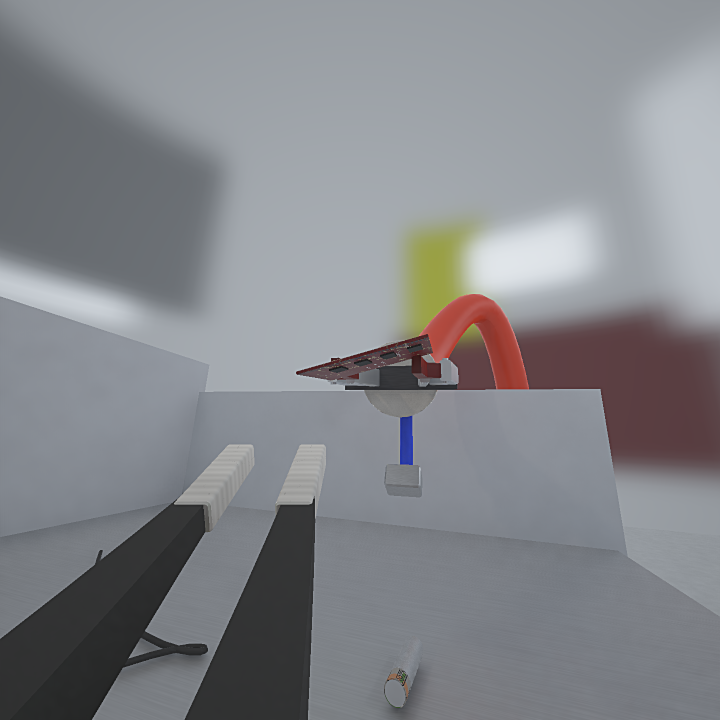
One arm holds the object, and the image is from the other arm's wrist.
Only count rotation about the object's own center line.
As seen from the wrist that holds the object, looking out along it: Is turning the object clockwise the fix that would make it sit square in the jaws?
No
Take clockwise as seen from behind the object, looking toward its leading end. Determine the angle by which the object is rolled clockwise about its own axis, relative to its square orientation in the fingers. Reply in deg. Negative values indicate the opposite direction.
14
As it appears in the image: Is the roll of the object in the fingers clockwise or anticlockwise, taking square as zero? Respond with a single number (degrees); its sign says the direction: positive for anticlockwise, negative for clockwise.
14
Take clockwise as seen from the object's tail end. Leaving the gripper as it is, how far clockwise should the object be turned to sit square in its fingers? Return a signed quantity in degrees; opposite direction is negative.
-14
